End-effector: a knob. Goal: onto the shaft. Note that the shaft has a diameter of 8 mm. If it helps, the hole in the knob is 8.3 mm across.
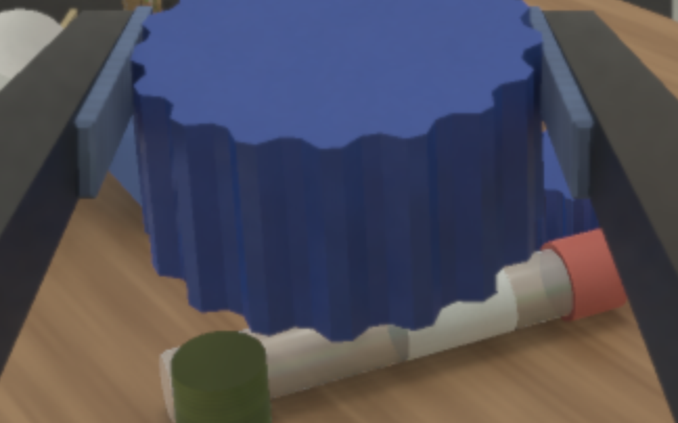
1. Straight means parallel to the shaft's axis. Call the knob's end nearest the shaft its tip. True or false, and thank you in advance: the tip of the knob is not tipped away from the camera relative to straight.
False

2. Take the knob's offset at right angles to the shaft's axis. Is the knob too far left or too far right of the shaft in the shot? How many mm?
Right, 11 mm

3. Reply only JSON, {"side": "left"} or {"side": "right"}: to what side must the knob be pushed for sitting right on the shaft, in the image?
{"side": "left"}

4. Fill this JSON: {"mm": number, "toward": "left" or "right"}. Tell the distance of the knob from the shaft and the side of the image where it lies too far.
{"mm": 11, "toward": "right"}
